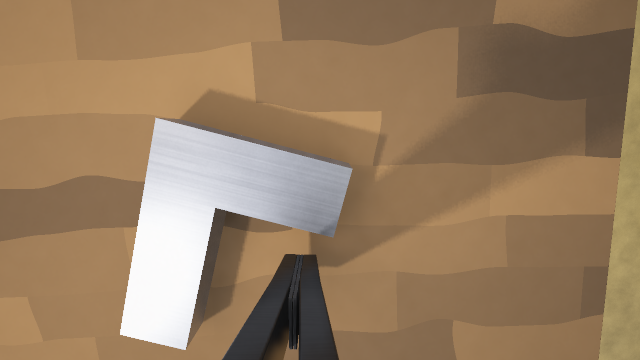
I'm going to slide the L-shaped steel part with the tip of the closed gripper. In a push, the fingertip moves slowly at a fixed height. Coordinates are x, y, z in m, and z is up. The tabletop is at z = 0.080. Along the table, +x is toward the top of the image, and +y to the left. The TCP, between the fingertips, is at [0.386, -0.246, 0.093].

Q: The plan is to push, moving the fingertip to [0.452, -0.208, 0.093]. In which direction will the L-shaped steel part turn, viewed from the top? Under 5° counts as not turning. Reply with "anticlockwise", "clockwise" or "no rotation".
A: anticlockwise
